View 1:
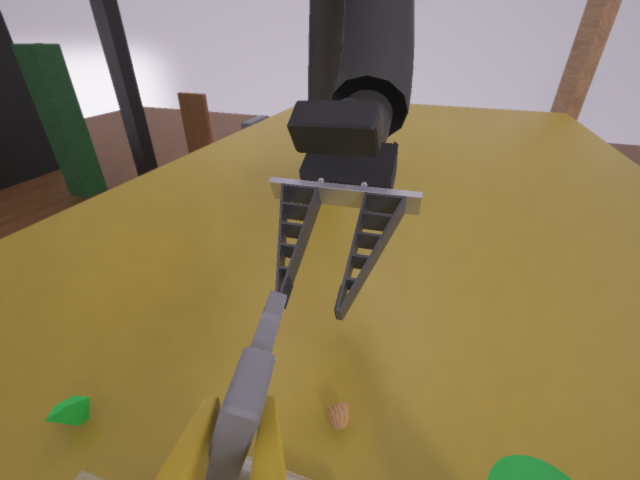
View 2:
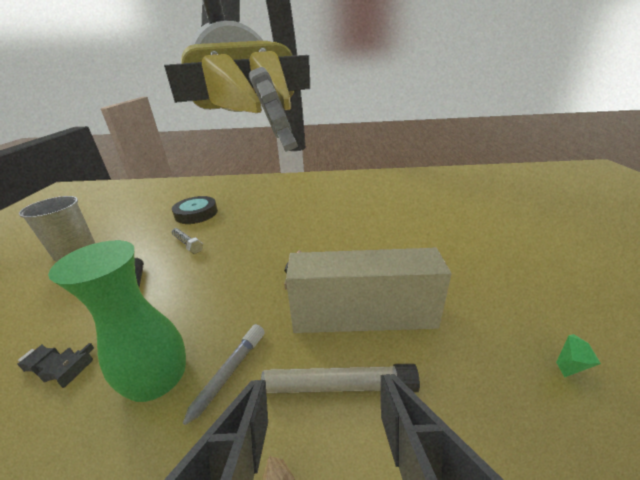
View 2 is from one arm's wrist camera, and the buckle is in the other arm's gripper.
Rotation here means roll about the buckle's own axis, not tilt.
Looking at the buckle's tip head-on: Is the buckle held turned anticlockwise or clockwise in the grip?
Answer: anticlockwise

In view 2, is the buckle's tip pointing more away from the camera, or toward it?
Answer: toward

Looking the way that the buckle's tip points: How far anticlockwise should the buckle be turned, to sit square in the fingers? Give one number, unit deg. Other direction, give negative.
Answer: 17

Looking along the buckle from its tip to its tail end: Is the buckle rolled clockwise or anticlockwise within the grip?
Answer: anticlockwise

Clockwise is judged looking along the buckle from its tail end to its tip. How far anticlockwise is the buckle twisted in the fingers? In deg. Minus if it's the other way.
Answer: -17
